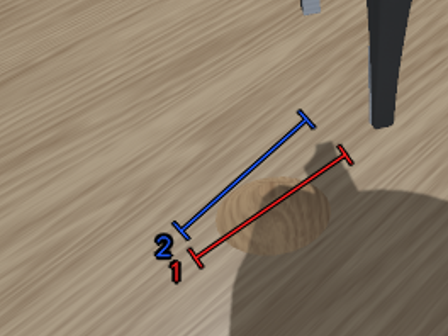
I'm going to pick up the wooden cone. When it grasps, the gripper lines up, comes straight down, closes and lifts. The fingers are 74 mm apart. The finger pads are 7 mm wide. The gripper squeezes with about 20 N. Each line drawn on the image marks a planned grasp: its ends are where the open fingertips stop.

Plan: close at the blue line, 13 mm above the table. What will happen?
The fingers miss it, and close on air.
